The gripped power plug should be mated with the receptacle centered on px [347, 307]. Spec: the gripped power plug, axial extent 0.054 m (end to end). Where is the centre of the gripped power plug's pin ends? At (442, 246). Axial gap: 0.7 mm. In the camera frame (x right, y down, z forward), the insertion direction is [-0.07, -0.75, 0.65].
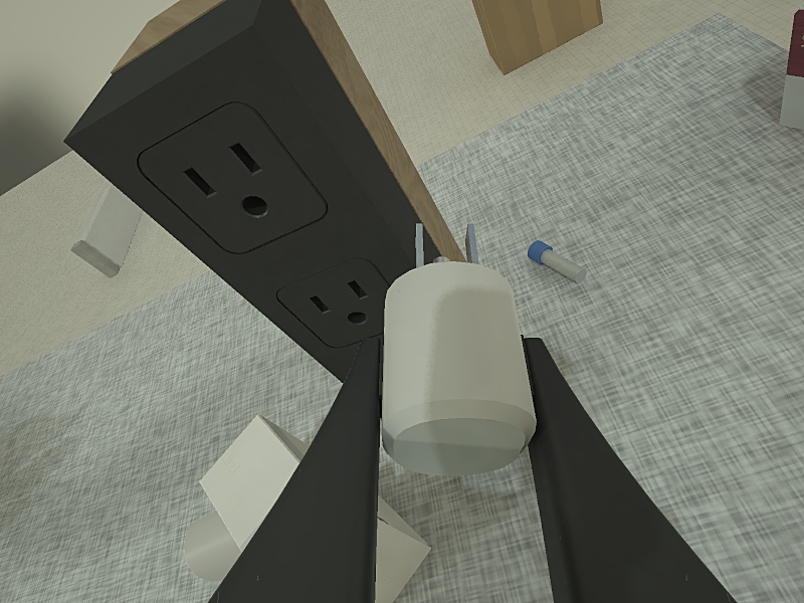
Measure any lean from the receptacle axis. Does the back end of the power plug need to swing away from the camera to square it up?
No
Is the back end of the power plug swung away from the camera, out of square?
Yes
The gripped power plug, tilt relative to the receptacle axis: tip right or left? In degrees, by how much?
4 degrees right
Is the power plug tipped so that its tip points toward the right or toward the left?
Its tip points toward the right.
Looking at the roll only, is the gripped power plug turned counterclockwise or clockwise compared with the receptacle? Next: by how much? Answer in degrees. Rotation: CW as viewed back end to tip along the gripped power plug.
26 degrees clockwise
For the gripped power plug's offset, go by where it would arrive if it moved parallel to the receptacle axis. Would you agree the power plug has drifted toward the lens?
Yes
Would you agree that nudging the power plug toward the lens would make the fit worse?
Yes
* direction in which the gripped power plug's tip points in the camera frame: [0.00, -0.79, 0.61]
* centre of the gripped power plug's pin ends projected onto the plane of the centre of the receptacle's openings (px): (442, 244)
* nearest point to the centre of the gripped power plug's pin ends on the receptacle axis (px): (347, 309)
